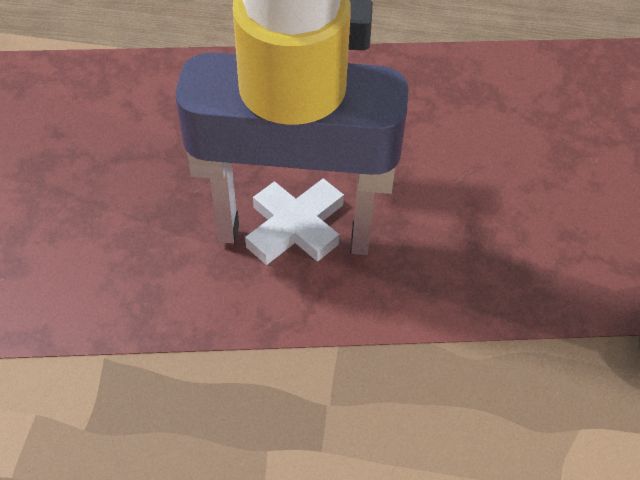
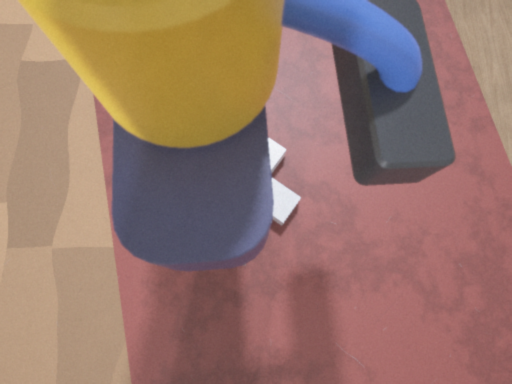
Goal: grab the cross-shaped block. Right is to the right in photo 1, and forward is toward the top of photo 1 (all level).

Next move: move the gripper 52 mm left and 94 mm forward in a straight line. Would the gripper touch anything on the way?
Yes
